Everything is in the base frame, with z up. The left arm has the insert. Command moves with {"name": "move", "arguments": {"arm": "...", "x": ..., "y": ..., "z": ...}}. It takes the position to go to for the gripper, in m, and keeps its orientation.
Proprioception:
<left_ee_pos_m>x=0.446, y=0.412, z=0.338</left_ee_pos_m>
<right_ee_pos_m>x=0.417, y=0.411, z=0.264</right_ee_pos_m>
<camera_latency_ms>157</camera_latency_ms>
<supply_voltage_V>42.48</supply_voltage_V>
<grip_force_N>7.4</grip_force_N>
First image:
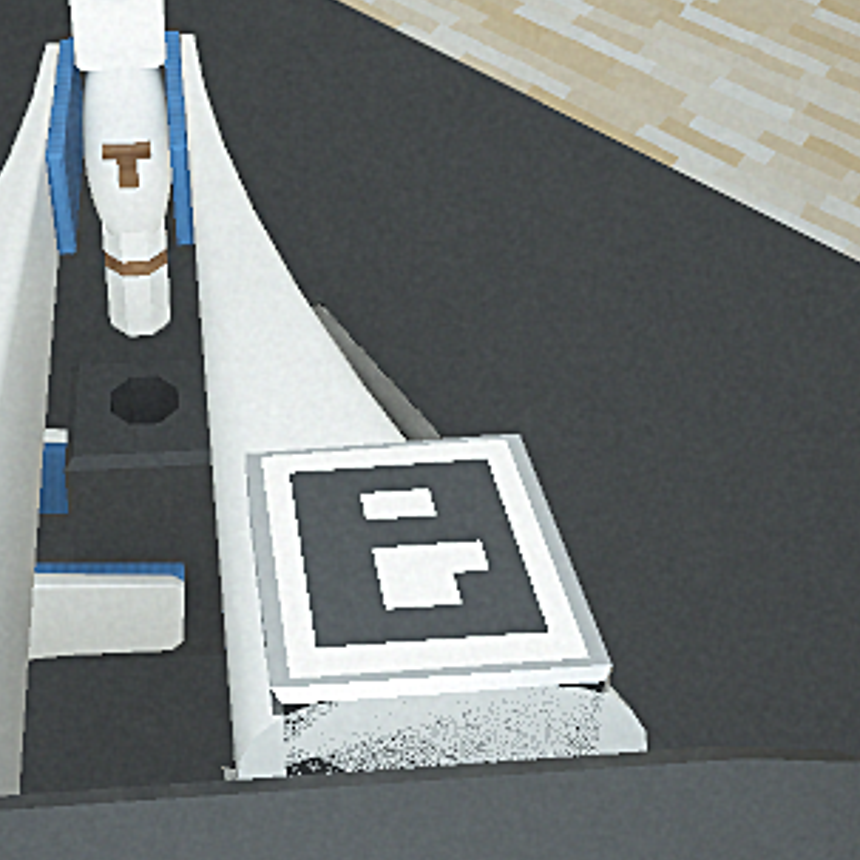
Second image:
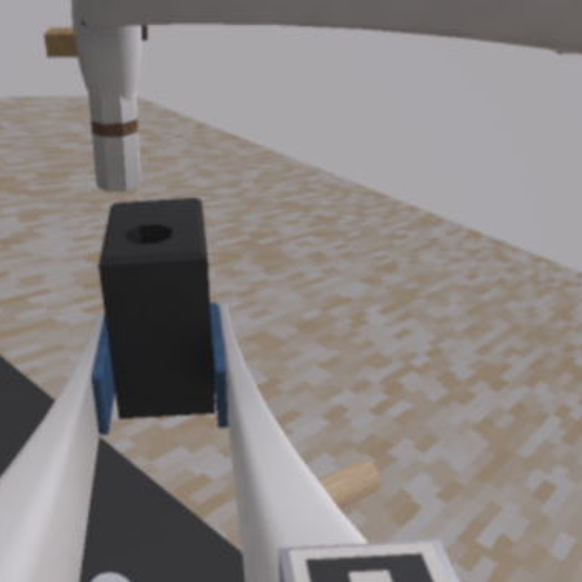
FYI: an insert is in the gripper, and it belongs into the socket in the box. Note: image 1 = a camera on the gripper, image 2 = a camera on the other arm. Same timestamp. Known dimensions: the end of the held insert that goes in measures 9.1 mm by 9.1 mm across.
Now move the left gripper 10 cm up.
{"name": "move", "arguments": {"arm": "left", "x": 0.446, "y": 0.412, "z": 0.438}}
